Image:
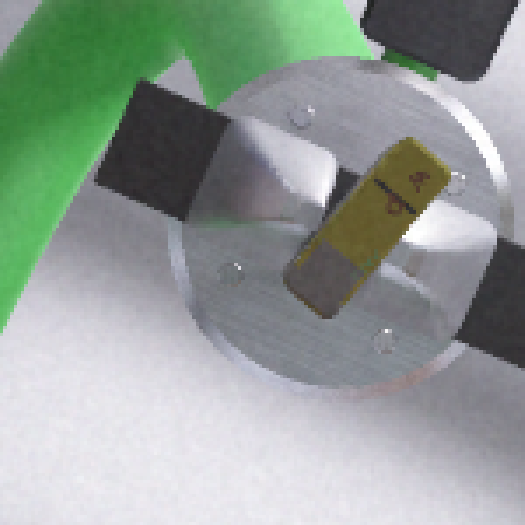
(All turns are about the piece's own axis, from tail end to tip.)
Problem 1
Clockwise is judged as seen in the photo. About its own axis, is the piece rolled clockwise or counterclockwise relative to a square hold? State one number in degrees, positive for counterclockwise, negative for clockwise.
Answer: -17
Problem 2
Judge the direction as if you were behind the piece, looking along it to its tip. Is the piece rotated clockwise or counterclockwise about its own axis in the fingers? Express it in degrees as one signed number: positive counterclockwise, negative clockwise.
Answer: 17
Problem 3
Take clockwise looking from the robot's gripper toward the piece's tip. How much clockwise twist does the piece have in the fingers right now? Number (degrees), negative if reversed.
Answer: -17
